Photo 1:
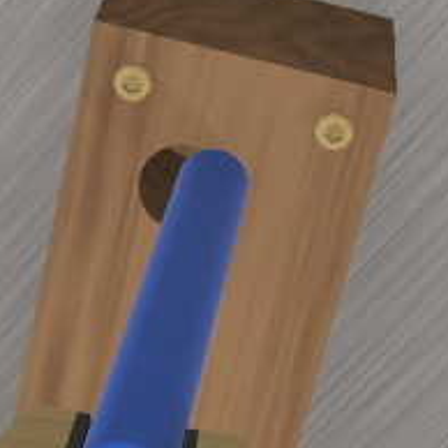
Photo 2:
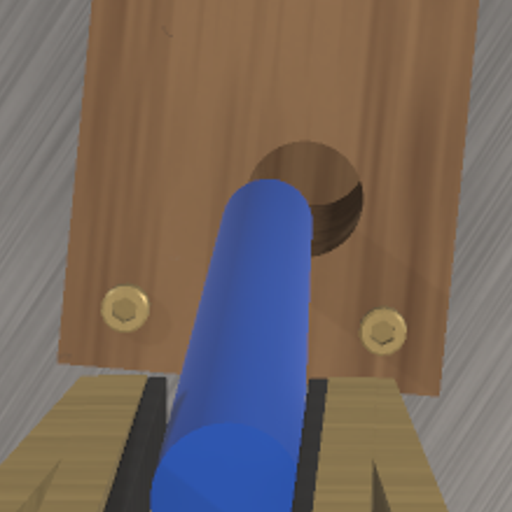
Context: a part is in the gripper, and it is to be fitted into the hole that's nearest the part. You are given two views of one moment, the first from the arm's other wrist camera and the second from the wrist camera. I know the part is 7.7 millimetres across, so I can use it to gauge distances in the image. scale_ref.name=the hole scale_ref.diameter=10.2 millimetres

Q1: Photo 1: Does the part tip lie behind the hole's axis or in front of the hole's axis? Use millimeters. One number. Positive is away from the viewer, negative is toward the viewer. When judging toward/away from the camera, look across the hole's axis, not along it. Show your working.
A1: Tip at (213, 182), hole at (183, 188)
Gap along the axis ≈ 1.5 mm
Pushed straight in, it lands at (214, 177)
Its miss has a component of 16.9 px toward the viewer
Scale that way ≈ 8.5 px/mm
Offset = 16.9 / 8.5 = 2.0 mm
Answer: -2.0
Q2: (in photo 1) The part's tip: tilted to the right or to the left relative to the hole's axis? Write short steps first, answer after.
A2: Tip at (213, 182)
50 mm back along its center line: (151, 386)
If it were straight, that would be at (172, 390)
The difference has a component of 21.2 px to the left
At about 11.64 px/mm, that's 21.2 / 11.64 = 1.8 mm
Its tail end leans asin(1.8 / 50) = 2° that way, so its tip points to the right
Answer: right
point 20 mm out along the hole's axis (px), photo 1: (167, 260)
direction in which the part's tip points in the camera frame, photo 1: [0.09, -0.45, 0.89]
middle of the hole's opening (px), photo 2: (304, 199)
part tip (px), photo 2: (267, 223)
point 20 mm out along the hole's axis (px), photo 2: (291, 250)
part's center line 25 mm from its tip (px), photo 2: (256, 294)
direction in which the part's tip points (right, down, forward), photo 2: [-0.08, -0.03, 1.00]
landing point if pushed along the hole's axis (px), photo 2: (268, 219)
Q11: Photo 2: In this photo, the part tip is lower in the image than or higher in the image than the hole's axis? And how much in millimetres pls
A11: 1.8 mm lower
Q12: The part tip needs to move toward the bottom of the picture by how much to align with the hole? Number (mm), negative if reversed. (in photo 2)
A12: -1.8
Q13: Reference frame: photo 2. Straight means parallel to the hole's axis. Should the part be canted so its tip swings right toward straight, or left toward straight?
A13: Right
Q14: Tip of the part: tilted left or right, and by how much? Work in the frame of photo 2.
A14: Left by 2°
